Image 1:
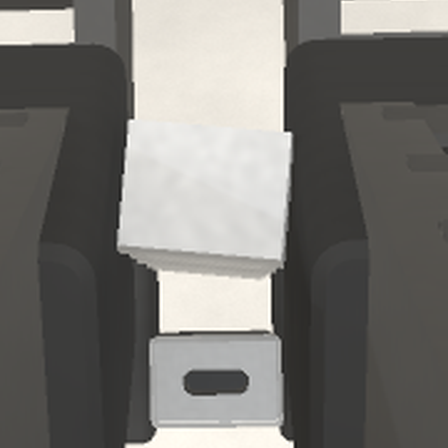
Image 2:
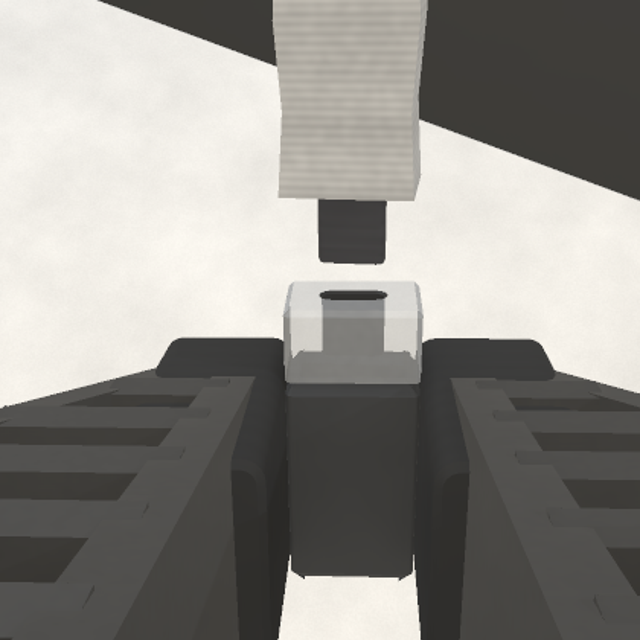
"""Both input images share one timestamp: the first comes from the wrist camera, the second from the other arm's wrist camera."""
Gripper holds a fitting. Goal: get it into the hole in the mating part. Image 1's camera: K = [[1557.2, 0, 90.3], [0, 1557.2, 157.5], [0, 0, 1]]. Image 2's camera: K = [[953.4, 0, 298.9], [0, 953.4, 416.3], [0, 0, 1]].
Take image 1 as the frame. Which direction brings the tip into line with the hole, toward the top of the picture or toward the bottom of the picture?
down

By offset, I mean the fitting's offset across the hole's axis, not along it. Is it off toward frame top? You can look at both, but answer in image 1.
Yes

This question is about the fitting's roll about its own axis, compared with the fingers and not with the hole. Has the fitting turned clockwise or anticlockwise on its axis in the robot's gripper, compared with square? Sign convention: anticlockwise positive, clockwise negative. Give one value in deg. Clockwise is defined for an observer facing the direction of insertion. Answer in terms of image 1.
-6

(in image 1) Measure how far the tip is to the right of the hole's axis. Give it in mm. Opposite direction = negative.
-0.2
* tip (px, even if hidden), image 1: (211, 235)
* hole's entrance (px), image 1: (215, 382)
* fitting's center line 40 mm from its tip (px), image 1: (205, 198)
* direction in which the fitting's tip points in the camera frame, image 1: [0.08, 0.09, 0.99]
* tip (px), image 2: (351, 261)
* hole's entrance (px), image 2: (353, 295)
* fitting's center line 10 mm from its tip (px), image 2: (352, 88)
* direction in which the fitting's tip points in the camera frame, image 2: [0.02, 0.88, 0.47]
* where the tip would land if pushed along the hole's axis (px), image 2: (351, 356)
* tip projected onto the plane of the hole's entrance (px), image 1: (212, 238)
